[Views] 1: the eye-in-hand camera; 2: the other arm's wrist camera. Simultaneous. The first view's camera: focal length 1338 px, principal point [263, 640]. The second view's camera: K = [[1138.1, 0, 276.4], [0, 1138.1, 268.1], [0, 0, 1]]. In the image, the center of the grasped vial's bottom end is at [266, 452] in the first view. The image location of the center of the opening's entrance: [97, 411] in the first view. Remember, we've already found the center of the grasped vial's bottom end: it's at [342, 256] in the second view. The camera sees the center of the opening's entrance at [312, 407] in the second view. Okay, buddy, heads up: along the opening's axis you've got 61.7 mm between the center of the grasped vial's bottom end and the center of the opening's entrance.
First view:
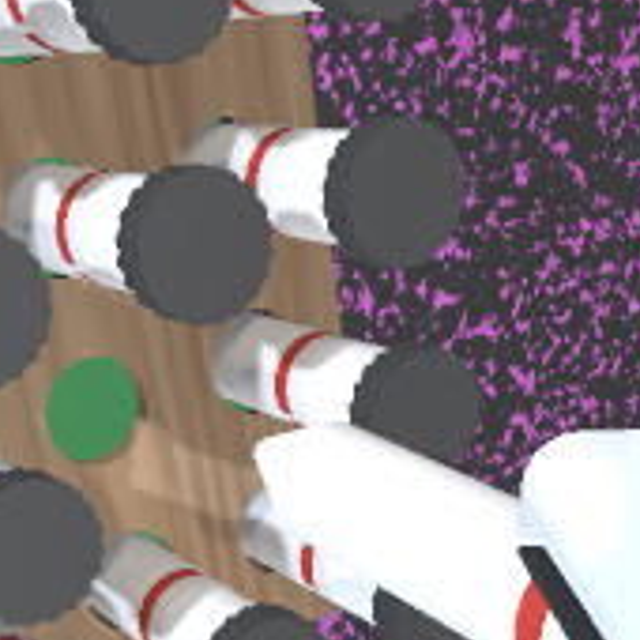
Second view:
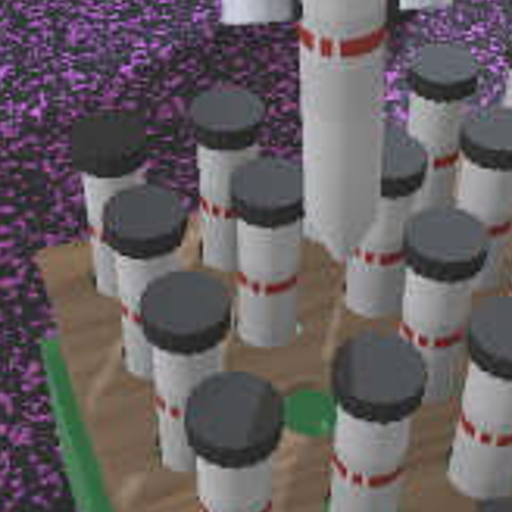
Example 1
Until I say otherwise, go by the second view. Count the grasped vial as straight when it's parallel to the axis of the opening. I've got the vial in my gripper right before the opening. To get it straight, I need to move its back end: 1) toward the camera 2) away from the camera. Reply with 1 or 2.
2
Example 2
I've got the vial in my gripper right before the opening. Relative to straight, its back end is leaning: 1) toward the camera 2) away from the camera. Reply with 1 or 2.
1
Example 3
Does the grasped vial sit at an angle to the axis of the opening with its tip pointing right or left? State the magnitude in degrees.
right, 3°
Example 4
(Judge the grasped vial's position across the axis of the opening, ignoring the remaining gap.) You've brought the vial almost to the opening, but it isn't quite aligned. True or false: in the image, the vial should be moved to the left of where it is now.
True
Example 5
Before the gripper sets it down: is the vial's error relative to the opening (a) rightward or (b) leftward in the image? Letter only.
a
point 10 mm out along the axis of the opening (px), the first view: [119, 421]
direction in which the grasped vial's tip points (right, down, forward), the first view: [-0.53, -0.38, 0.76]
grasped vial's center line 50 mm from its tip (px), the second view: [342, 100]
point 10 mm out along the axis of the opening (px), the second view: [313, 385]
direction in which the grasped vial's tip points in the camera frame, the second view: [0.04, 0.69, 0.72]
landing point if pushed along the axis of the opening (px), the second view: [331, 409]
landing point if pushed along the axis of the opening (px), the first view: [103, 383]
